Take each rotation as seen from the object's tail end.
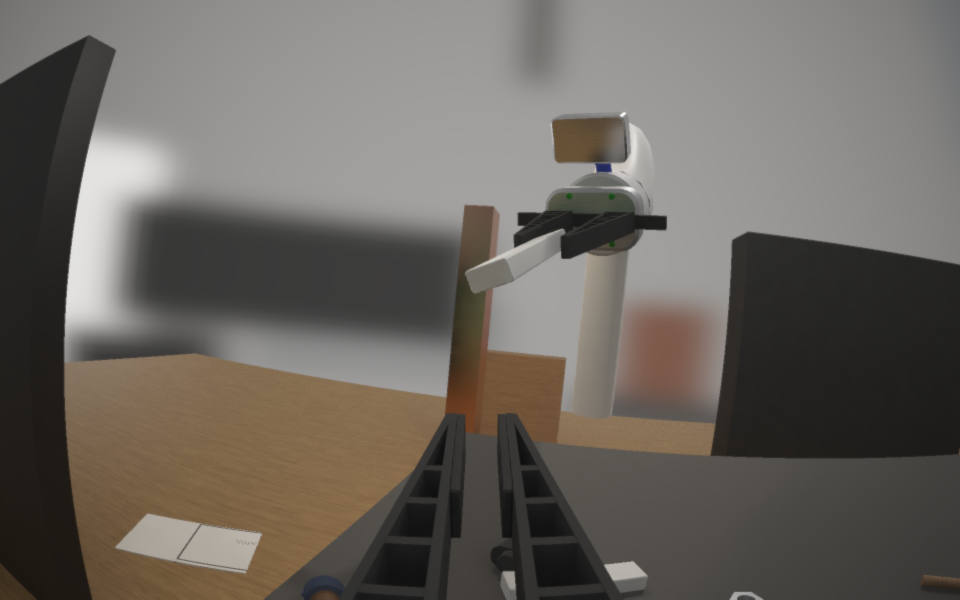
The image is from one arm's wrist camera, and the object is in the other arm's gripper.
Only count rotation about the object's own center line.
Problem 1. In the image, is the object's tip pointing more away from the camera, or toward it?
Toward
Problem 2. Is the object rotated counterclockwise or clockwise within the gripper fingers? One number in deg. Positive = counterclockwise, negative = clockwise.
-20
